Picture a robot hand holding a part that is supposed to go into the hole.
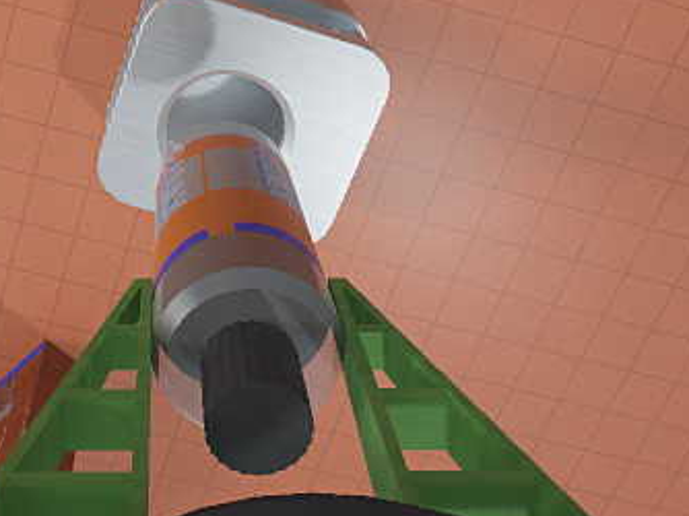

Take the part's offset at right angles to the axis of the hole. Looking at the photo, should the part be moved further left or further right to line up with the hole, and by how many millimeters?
Further right, 2.0 mm

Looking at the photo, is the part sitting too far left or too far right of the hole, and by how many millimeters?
Too far left, 2.0 mm

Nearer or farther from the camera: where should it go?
farther

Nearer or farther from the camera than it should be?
nearer

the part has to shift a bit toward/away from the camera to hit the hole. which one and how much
away, 5.3 mm

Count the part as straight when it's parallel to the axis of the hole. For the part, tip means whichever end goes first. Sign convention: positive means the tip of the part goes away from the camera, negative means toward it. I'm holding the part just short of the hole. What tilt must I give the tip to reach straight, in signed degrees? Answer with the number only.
-4

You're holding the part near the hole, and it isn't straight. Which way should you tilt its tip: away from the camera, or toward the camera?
toward
